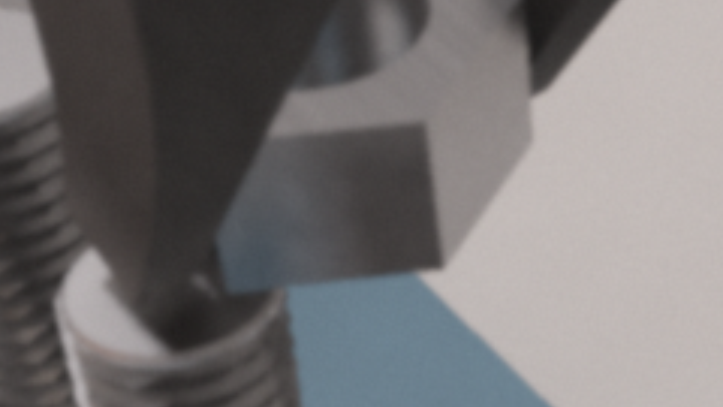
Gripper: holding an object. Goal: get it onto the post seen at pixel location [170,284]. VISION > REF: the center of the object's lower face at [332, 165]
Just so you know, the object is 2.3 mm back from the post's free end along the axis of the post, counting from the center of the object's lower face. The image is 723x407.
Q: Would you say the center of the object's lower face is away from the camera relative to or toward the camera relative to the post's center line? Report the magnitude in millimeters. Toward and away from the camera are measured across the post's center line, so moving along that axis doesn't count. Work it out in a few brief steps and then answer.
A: Bottom at [332, 165], post at [170, 284]
Gap along the axis ≈ 2.3 mm
Pushed straight on, it lands at [335, 189]
Its miss has a component of 70.7 px away from the camera
Scale that way ≈ 8.94 px/mm
Offset = 70.7 / 8.94 = 7.9 mm
Final answer: Away, 7.9 mm
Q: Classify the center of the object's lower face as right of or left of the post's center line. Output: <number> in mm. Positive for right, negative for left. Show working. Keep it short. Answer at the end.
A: Bottom at [332, 165], post at [170, 284]
Gap along the axis ≈ 2.3 mm
Pushed straight on, it lands at [335, 189]
Its miss has a component of 177.0 px right
Scale that way ≈ 14.16 px/mm
Offset = 177.0 / 14.16 = 12.5 mm
Final answer: 12.5
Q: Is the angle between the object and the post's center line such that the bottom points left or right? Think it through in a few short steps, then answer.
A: Bottom at [332, 165]
10 mm back along its center line: [314, 56]
If it were straight, that would be at [319, 53]
The difference has a component of 5.4 px left
At about 14.45 px/mm, that's 5.4 / 14.45 = 0.4 mm
Its back end leans asin(0.4 / 10) = 2° that way, so its bottom points right
Final answer: Right
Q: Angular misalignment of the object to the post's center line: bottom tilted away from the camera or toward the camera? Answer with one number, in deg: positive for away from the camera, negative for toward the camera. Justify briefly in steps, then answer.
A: If it were straight, the object would be seen about 52° from end-on
It's seen about 50° from end-on
Its back end leans 52 - 50 = 2° toward the camera, so its bottom points away from the camera
Final answer: 2
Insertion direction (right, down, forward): [-0.02, 0.74, 0.67]
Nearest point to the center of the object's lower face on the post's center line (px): [166, 259]
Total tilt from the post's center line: 2 degrees
